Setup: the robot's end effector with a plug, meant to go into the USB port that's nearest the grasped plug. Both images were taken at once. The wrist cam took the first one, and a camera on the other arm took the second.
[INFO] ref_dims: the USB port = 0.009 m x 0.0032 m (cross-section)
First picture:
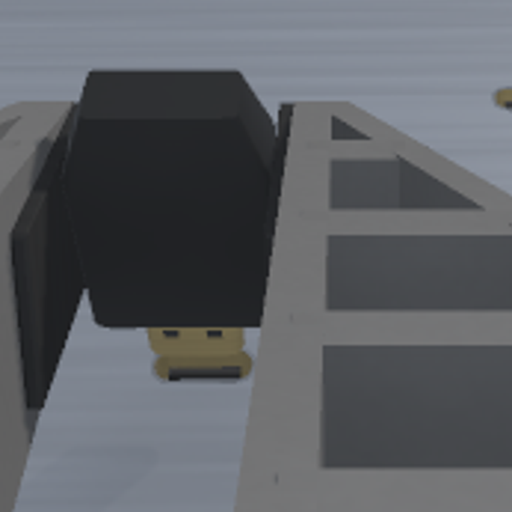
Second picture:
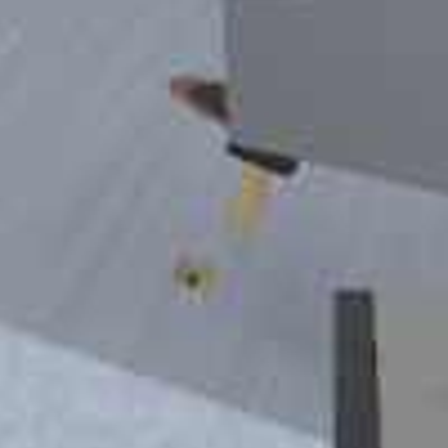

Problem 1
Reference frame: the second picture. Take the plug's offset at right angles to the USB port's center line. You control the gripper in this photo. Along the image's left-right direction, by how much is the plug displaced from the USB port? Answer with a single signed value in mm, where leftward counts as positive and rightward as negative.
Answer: -2 mm

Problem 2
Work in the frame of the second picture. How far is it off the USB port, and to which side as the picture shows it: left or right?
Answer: 2 mm to the right
